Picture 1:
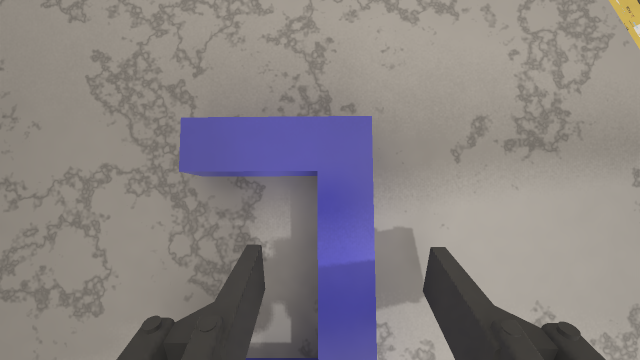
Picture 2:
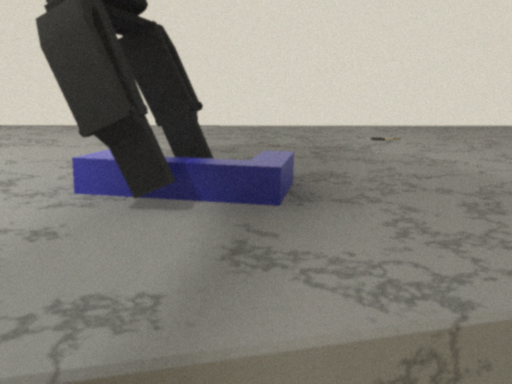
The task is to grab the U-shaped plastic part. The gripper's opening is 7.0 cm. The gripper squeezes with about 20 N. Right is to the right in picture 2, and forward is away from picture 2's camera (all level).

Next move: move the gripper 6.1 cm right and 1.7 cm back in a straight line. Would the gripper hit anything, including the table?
Yes.
